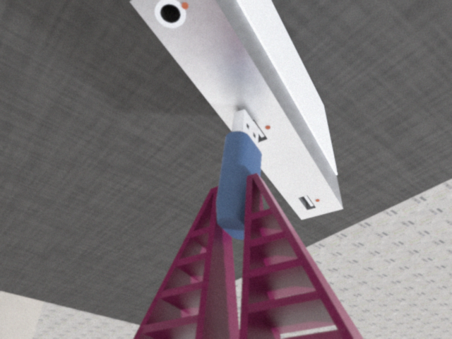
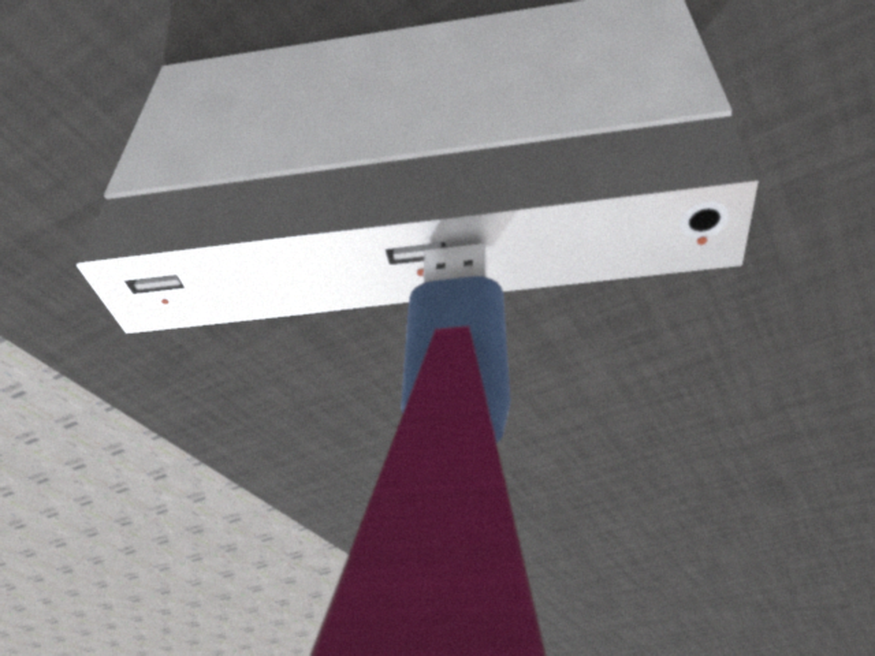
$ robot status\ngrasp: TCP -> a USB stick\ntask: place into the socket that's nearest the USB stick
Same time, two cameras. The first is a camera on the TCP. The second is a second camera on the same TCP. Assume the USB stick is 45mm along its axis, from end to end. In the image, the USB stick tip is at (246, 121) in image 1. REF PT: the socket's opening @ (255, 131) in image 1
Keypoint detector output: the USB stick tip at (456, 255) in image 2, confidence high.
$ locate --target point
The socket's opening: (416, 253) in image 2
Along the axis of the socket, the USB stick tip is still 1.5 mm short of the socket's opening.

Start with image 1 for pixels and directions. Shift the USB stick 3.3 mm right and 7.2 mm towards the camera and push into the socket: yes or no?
No. That move goes the wrong way. Swing the USB stick's tail end 5° right and 2° towards the camera, pivoting on its leading end. Move the USB stick 3.3 mm right and 7.2 mm away from the camera. Then slide it straight in.
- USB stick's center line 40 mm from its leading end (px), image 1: (236, 214)
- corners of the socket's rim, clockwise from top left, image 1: (242, 123), (254, 119), (267, 139), (257, 143)
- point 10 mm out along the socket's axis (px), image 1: (256, 150)
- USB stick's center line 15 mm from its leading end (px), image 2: (456, 305)
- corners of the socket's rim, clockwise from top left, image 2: (384, 248), (445, 241), (448, 258), (389, 265)
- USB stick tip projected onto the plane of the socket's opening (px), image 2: (456, 250)
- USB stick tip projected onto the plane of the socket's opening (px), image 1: (246, 118)
